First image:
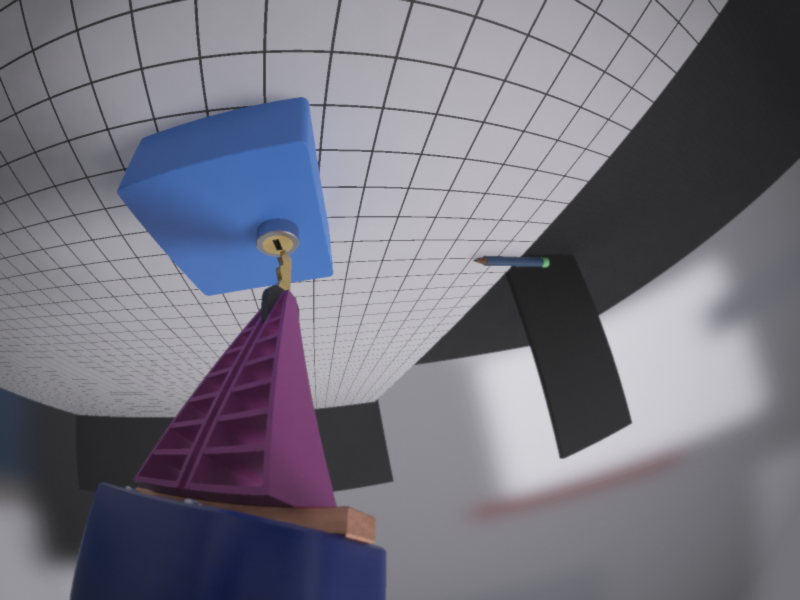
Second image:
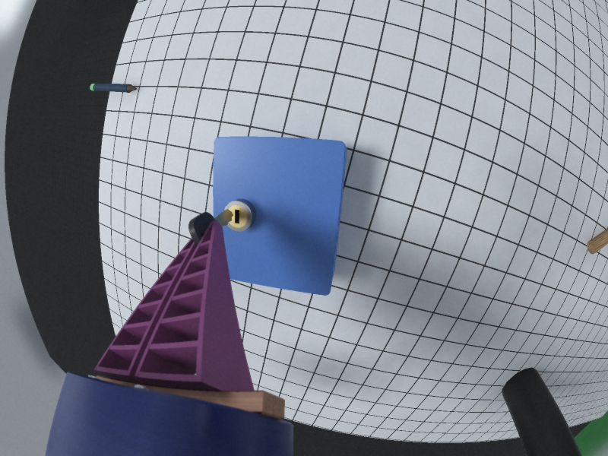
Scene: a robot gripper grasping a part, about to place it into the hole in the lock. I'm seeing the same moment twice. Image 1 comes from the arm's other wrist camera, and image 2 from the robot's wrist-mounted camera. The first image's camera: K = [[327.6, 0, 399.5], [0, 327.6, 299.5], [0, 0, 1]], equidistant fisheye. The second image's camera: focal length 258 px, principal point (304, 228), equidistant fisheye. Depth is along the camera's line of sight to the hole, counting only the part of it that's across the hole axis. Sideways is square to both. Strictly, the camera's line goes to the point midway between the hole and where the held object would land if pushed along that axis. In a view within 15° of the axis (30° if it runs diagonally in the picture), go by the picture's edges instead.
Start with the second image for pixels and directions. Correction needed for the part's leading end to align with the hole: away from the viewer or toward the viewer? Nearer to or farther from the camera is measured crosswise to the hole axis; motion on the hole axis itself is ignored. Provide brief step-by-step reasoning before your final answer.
The second image: tip at (230, 214), hole at (237, 216)
The first image: tip at (284, 252), hole at (277, 244)
Let g be the gap along the axis, d the offset away from the second image's camera, and s the offset downward in the second image
s ≈ -2.9 mm
In the second image it looks 2.7 mm out along the axis: 0.48 g + 0.88 d + 0.02 s = 2.7
In the first image it looks 3.3 mm out along the axis: 0.81 g - 0.41 d - 0.42 s = 3.3
Solving: g = 3.3 mm, d = 1.4 mm
=> toward

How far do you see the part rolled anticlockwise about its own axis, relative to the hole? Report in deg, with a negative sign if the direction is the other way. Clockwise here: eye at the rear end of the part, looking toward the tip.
+26

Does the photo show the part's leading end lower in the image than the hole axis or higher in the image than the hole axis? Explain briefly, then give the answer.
Tip at (230, 214), hole at (237, 216)
Gap along the axis ≈ 3.3 mm
Pushed straight in, it lands at (233, 213)
Its miss has a component of 4.7 px toward the top of the picture
Scale that way ≈ 1.59 px/mm
Offset = 4.7 / 1.59 = 3.0 mm
=> higher

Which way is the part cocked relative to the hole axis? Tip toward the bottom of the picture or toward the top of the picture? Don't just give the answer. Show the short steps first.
Tip at (230, 214)
30 mm back along its center line: (207, 232)
If it were straight, that would be at (205, 226)
The difference has a component of 5.8 px toward the bottom of the picture
At about 1.93 px/mm, that's 5.8 / 1.93 = 3.0 mm
Its rear end leans asin(3.0 / 30) = 6° that way, so its tip points toward the top of the picture
=> up
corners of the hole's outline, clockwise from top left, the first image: (271, 239), (278, 238), (283, 249), (276, 250)
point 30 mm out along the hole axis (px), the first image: (278, 303)
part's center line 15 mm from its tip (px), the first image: (282, 278)
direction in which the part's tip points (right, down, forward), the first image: [-0.15, -0.86, 0.49]
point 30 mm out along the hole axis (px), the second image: (213, 229)
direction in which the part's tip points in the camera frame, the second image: [0.15, -0.35, 0.92]
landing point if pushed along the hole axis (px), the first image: (284, 246)

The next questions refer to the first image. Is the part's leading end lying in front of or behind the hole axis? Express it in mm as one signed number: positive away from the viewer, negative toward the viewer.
+1.2

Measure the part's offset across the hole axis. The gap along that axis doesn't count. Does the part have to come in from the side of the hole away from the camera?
Yes
